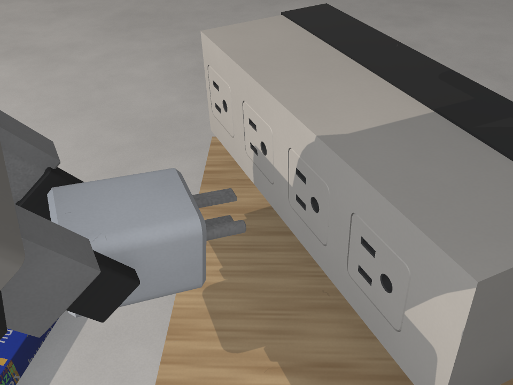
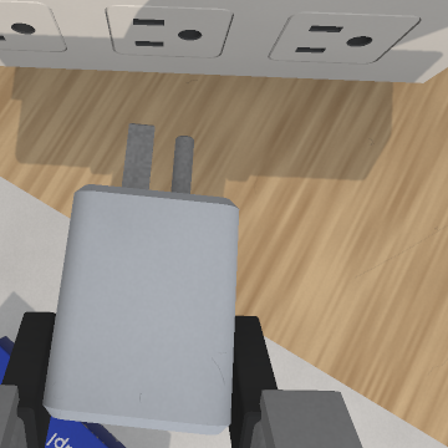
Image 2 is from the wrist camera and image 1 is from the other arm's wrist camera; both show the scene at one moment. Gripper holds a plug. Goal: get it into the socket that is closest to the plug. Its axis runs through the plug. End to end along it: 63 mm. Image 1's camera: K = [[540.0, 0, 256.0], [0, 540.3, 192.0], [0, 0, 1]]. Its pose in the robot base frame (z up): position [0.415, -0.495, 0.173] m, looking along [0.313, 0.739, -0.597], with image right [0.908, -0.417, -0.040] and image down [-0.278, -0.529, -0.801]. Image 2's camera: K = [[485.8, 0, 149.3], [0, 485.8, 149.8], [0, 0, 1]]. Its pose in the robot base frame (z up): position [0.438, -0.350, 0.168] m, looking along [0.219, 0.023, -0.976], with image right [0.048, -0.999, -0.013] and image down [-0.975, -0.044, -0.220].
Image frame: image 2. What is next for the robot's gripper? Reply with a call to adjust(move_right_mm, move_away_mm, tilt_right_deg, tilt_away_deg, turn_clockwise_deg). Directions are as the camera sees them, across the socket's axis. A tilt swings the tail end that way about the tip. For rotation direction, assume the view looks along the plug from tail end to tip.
adjust(0.4, 0.7, 3, 6, -2)
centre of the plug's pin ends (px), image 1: [238, 216]
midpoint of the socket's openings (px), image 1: [307, 196]
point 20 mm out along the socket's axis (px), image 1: [259, 211]
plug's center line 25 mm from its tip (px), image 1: [172, 229]
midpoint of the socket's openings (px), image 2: [168, 34]
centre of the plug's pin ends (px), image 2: [162, 135]
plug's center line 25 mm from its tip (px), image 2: [152, 233]
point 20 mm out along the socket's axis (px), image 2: [165, 105]
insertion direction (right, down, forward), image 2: [0.05, -0.97, 0.22]
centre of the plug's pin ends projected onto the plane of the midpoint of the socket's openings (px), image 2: [166, 33]
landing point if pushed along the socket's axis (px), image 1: [306, 194]
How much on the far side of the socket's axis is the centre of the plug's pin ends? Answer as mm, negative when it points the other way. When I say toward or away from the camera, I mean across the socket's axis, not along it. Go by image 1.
0
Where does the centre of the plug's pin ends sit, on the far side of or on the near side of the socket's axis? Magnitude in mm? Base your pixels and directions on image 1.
0 mm
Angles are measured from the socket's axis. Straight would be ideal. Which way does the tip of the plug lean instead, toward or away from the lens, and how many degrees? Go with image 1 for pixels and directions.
Away from the lens, 2°
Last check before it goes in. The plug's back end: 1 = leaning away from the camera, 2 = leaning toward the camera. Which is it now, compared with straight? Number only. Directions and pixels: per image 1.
2
